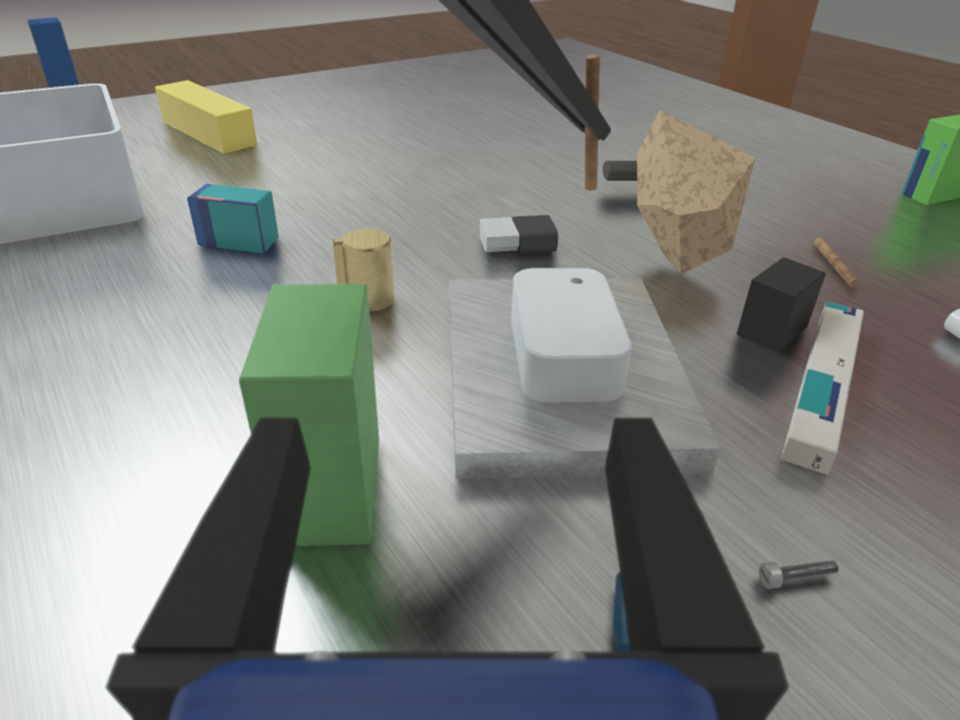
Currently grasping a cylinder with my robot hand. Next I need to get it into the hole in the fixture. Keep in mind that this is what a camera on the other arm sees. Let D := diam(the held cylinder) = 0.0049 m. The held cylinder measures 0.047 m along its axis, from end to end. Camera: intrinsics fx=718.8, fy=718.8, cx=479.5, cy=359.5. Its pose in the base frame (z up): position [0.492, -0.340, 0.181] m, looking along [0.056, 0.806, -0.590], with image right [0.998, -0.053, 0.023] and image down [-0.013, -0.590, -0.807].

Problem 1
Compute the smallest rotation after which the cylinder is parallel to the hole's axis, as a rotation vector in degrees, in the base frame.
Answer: [2, 5, 0]

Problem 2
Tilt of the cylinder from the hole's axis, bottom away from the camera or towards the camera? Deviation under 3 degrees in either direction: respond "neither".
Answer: neither
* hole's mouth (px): (577, 280)
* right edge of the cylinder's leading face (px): (597, 188)

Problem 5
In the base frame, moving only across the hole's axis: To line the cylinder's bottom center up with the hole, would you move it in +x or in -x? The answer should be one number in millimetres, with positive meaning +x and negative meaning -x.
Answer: -0.5

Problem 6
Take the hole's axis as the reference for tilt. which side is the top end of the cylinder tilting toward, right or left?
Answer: left

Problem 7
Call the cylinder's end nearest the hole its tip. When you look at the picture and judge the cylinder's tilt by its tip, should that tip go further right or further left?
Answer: The tip should go further left.
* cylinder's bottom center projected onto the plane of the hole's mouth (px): (579, 283)

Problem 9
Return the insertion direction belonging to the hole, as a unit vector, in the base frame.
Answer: [0.00, 0.00, -1.00]
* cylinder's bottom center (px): (590, 188)

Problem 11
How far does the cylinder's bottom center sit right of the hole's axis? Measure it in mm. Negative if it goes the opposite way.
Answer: +1.1

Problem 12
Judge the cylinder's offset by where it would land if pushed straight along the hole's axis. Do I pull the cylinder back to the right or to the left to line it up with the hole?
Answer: left
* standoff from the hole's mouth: 41.3 mm
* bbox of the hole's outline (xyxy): [570, 277, 583, 283]
